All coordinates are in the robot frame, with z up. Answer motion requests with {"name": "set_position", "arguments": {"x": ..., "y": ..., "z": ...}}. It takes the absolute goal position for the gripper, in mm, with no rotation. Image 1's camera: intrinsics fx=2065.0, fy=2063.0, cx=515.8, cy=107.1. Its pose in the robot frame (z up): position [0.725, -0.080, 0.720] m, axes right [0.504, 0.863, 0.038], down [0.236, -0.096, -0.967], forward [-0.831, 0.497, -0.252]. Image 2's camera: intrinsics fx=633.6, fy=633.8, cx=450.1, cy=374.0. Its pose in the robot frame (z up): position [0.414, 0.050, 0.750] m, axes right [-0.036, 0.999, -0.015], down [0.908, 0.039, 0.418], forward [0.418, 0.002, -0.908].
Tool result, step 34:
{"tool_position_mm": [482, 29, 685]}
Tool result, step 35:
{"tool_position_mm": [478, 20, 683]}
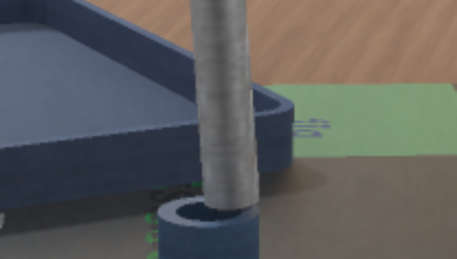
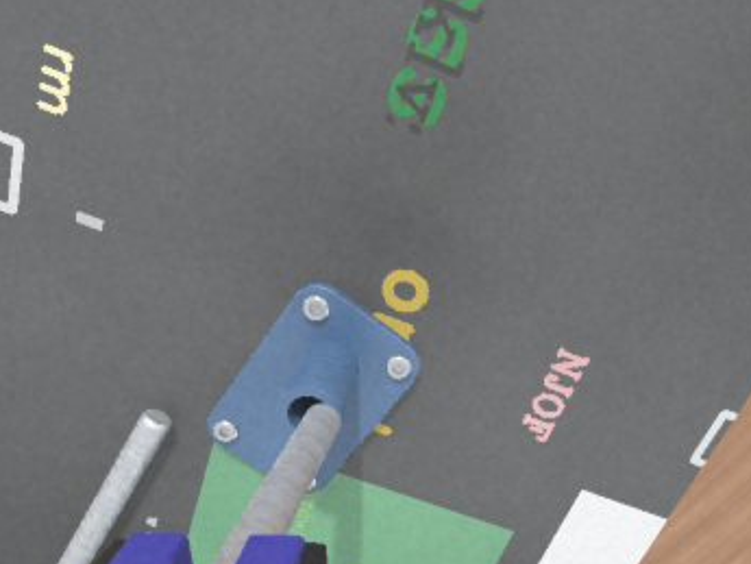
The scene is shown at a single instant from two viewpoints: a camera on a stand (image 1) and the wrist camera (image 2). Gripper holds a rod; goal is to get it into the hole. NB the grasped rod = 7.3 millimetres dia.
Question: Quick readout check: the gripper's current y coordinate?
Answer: 20 mm

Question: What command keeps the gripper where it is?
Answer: {"name": "set_position", "arguments": {"x": 478, "y": 20, "z": 683}}

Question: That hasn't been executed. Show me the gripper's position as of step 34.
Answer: [482, 29, 685]
